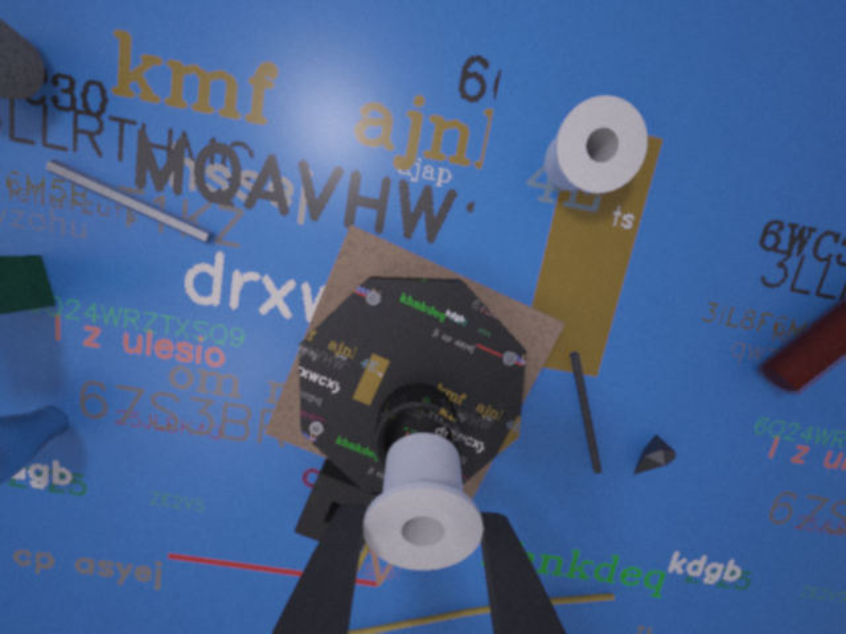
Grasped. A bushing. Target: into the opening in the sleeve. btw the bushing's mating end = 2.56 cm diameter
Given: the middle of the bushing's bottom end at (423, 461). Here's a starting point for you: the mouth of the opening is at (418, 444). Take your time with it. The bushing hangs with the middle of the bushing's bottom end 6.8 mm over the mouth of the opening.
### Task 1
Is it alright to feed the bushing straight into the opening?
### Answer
No. Swing the bushing's tail end 14 deg toward the camera, pivoting on its leading end. Move the bushing 1.5 mm left and 2.8 mm toward the camera. Then push it straight in.
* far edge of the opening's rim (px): (419, 476)
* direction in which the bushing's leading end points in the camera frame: [0.00, -0.41, 0.91]
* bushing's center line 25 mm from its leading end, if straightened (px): (425, 509)
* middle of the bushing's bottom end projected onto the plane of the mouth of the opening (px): (422, 451)
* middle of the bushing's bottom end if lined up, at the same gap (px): (418, 454)
